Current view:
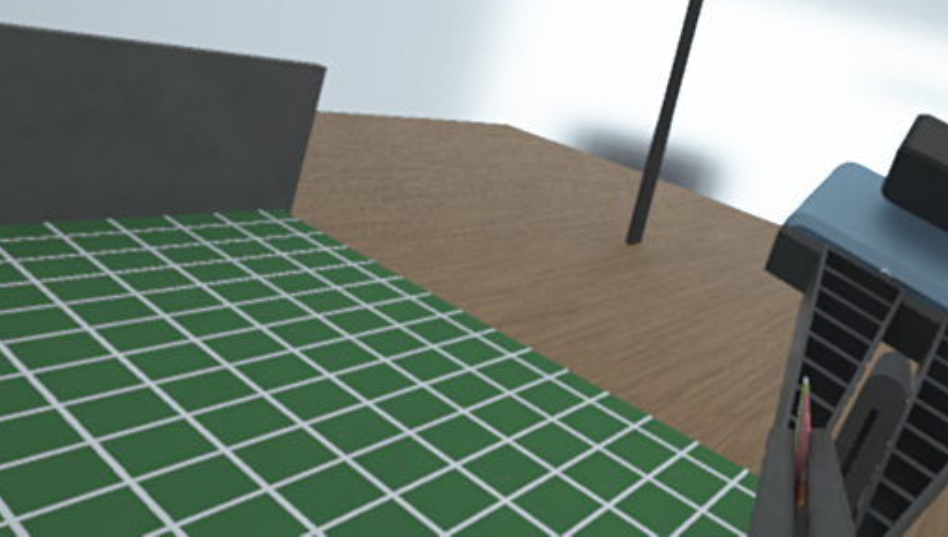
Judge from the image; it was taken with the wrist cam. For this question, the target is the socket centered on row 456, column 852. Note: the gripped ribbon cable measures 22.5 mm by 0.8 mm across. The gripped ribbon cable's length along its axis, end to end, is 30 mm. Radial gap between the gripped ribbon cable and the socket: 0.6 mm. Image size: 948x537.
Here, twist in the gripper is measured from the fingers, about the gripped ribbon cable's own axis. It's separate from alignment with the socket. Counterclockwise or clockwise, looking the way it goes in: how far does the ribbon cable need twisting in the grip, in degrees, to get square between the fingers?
counterclockwise, 8.5 degrees
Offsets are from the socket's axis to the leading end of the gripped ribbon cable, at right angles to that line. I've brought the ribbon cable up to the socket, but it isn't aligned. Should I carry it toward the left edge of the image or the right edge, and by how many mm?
The right edge, 10.6 mm
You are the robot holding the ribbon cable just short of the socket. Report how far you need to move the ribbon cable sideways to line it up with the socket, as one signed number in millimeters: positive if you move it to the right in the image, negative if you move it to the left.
+10.6 mm
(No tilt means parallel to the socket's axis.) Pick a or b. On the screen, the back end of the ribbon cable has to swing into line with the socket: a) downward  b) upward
b
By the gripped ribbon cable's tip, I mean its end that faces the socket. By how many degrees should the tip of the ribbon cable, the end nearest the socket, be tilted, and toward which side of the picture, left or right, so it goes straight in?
10.2° to the right
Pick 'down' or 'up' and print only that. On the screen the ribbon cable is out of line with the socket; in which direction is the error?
up
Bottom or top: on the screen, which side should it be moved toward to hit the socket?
bottom
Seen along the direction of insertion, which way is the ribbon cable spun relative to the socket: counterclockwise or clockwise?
It's spun counterclockwise.
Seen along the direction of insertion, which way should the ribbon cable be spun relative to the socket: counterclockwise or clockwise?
It should be spun clockwise.
